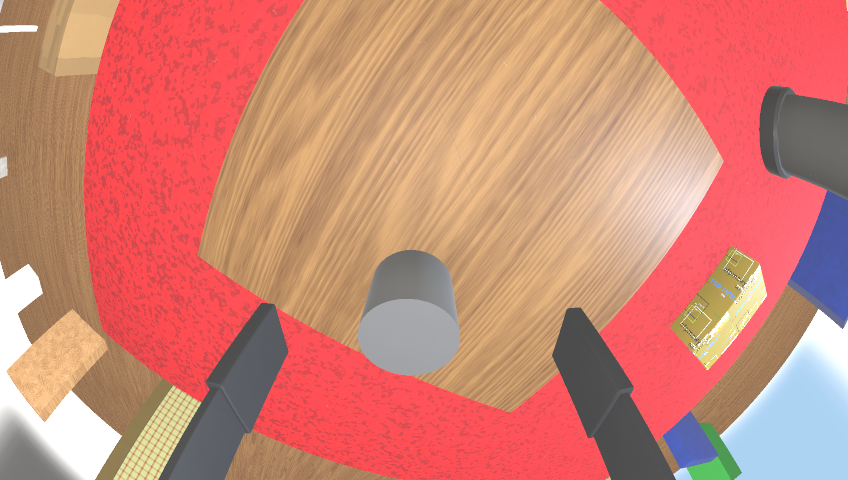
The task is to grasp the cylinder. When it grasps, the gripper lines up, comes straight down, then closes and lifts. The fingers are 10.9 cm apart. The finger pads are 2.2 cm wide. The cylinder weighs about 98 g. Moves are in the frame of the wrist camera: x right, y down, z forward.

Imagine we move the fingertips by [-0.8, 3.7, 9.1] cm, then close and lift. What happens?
The fingers miss it, and close on air.
